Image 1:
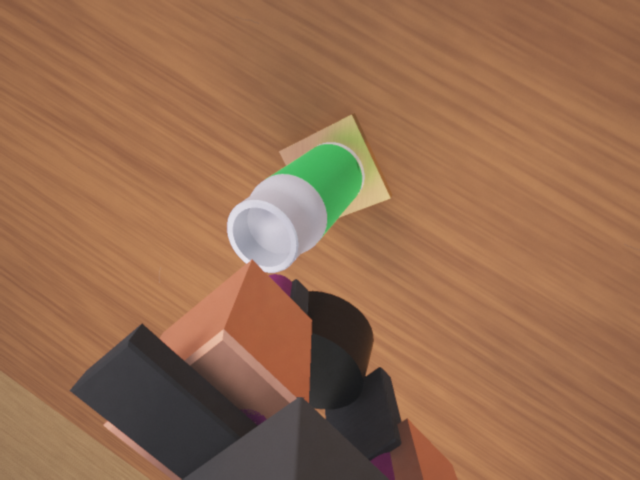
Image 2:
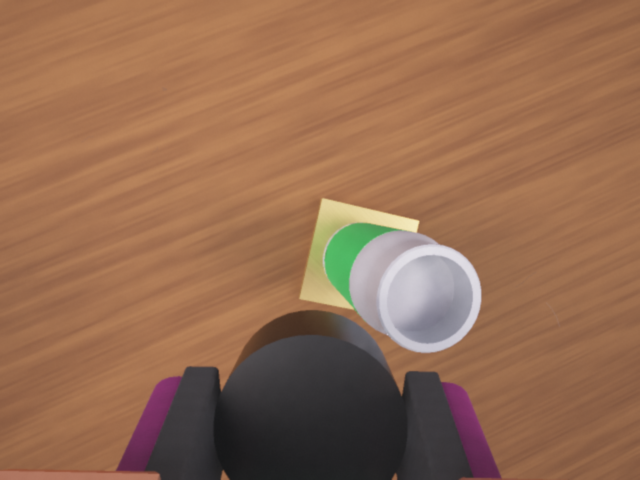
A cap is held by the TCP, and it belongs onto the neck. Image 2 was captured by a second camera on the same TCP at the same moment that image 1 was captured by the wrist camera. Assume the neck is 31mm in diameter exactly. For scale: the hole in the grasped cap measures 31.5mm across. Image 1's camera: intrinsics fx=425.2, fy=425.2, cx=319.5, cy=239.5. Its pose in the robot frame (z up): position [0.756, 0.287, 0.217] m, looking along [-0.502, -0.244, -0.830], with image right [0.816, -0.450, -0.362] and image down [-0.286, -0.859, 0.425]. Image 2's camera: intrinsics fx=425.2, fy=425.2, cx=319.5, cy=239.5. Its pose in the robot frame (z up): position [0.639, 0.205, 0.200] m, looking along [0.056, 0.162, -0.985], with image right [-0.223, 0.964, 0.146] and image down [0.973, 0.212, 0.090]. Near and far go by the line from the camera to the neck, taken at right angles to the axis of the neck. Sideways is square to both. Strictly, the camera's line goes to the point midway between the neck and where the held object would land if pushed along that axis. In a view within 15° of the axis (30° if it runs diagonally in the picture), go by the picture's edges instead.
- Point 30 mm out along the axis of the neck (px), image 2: (487, 332)
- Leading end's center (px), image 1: (323, 330)
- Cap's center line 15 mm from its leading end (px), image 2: (310, 421)
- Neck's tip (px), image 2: (430, 299)
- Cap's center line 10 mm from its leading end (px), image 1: (314, 352)
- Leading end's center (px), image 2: (311, 386)
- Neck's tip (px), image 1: (261, 238)
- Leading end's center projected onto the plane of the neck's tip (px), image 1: (343, 295)
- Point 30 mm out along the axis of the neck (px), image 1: (217, 276)
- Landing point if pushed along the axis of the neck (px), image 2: (301, 351)
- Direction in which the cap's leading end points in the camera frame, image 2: [-0.01, -0.08, 1.00]

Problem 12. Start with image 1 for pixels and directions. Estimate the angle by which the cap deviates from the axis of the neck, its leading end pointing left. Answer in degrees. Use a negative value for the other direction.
8

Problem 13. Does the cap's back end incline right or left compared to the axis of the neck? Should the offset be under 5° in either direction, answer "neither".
Right
